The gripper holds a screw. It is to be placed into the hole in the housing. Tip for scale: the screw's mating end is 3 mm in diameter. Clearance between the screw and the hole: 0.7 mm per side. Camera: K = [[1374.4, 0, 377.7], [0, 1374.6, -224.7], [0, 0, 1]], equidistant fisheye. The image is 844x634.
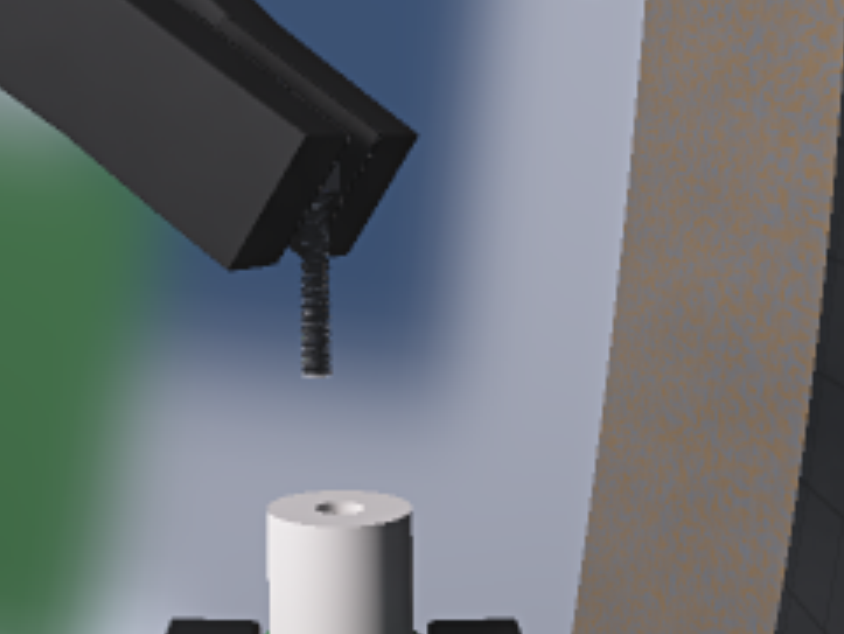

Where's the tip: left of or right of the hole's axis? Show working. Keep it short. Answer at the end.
Tip at (316, 375), hole at (339, 508)
Gap along the axis ≈ 12.8 mm
Pushed straight in, it lands at (318, 505)
Its miss has a component of 21.4 px left
Scale that way ≈ 10.81 px/mm
Offset = 21.4 / 10.81 = 2.0 mm
Answer: left
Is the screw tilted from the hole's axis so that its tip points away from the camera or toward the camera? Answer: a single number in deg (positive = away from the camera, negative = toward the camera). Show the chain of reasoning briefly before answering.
If it were straight, the screw would be seen about 80° from end-on
It's seen about 80° from end-on
Its tail end leans 80 - 80 = 0°
Answer: 0
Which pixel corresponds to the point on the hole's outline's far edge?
(339, 502)
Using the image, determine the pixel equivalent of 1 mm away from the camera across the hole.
2.8
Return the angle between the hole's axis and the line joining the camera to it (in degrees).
75 degrees
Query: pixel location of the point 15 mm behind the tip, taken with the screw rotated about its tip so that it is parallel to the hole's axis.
(314, 218)
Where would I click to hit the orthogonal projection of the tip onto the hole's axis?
(337, 377)
